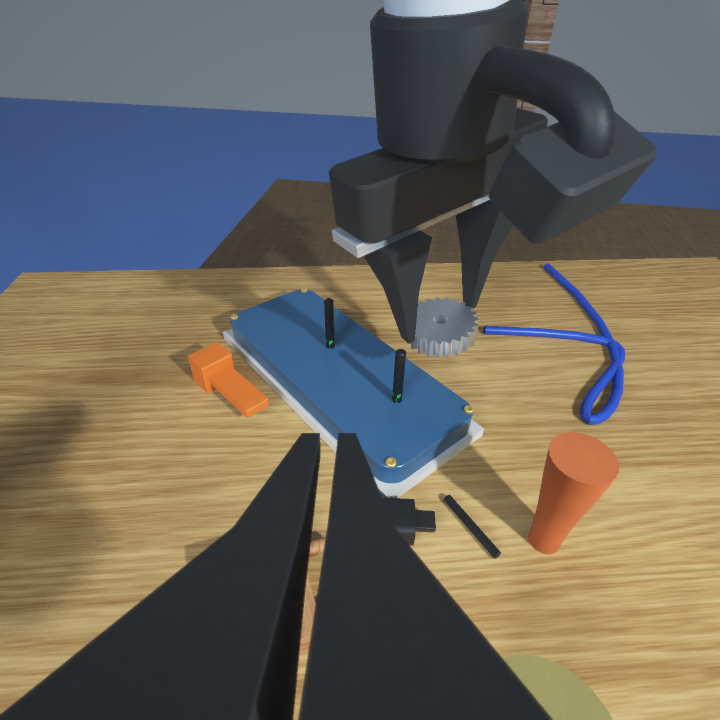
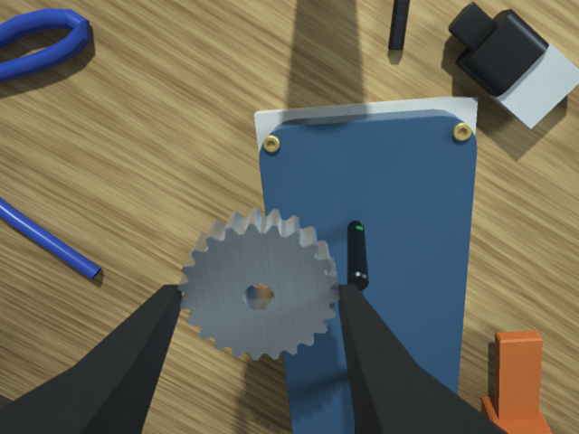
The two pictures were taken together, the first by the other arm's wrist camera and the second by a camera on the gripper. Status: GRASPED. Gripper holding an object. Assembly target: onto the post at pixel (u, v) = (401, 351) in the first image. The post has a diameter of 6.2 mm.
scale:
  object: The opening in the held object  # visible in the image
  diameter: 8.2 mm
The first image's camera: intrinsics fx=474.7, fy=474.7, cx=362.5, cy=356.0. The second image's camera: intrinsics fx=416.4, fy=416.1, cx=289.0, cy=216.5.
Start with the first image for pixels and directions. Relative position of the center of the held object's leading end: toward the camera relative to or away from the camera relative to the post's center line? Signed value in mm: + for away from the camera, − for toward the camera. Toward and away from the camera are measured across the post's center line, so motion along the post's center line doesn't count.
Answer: 18
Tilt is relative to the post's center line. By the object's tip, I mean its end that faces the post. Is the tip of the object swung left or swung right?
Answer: It's swung right.
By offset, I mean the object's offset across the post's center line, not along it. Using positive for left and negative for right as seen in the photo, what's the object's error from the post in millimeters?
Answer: -21 mm
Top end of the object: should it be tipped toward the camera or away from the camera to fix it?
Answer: away
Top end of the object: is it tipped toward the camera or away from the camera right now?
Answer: toward
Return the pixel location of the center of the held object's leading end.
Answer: [440, 333]
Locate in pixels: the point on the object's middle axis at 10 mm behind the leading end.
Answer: [440, 320]
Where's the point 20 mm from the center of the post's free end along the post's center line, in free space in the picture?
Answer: [403, 322]
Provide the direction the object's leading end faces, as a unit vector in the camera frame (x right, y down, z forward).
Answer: [0.09, 0.73, 0.68]
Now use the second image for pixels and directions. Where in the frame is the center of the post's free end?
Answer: [358, 283]
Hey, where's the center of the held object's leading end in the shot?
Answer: [261, 276]
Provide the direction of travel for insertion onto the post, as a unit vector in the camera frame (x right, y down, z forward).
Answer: [0.13, -0.39, 0.91]
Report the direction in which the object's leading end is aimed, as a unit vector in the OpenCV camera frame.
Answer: [0.00, -0.40, 0.92]
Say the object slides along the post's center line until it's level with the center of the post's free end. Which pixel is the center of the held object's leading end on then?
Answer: [263, 271]
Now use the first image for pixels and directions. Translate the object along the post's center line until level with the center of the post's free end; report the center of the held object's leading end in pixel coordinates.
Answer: [439, 337]
